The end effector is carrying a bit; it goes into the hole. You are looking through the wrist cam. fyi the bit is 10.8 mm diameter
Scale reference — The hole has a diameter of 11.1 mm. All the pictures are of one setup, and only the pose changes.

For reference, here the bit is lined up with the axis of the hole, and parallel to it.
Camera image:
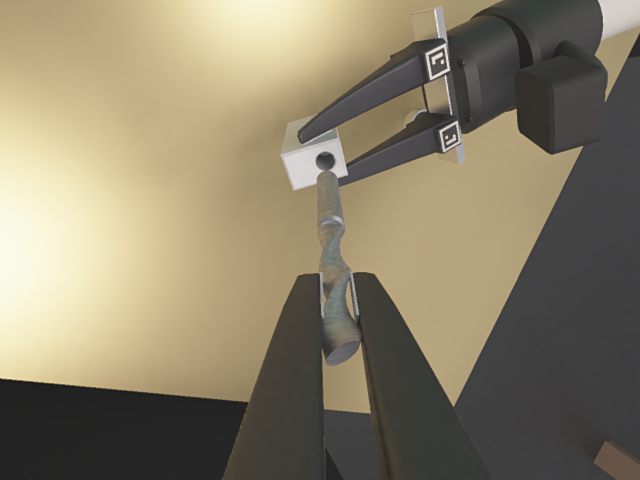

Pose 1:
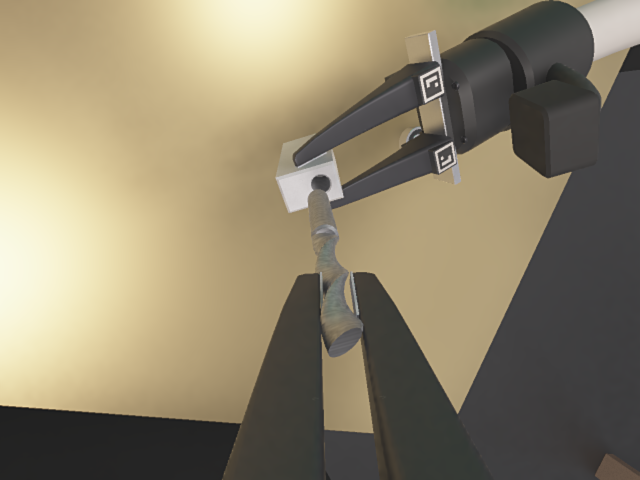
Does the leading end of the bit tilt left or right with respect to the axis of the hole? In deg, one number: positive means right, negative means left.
-2.3

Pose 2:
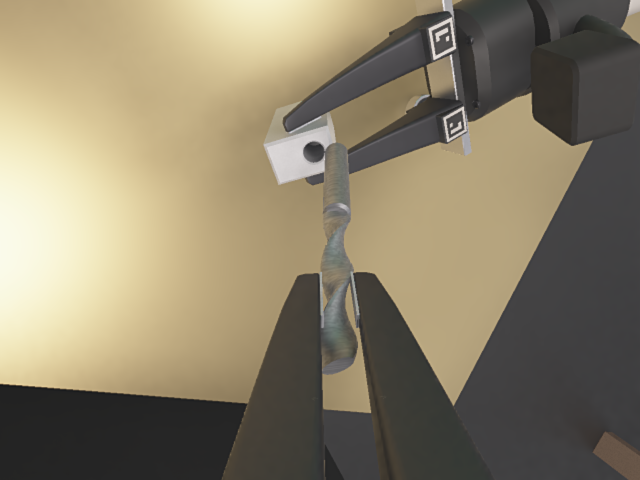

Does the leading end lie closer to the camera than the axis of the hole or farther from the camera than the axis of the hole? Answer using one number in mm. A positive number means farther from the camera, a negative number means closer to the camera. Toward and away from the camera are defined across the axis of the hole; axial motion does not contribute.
-2.5

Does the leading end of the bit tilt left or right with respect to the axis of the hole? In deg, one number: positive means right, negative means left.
2.8

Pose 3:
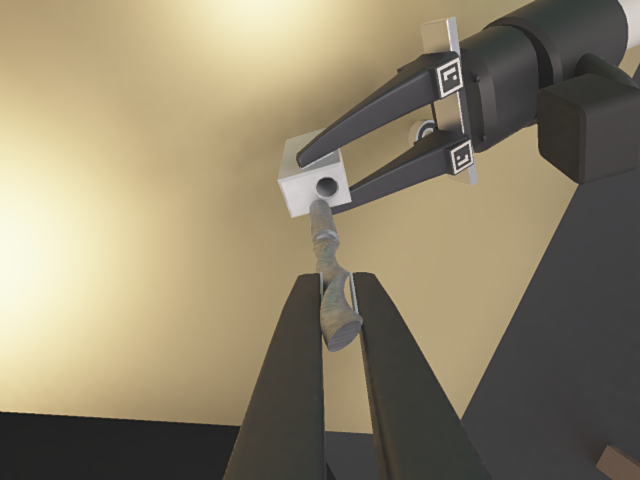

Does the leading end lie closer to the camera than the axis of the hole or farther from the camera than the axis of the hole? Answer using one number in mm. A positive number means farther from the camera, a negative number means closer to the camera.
9.9

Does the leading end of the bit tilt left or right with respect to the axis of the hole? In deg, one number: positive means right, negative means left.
-2.6
